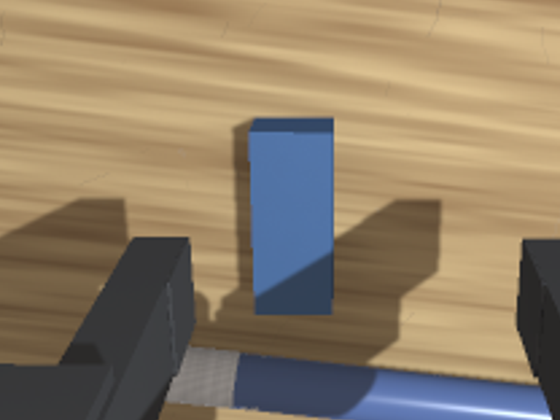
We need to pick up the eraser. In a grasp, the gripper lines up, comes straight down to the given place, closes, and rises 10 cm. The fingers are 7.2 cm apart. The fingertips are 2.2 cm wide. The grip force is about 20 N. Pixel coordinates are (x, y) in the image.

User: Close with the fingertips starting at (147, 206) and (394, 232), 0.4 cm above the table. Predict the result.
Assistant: It's held firmly, and lifts cleanly.
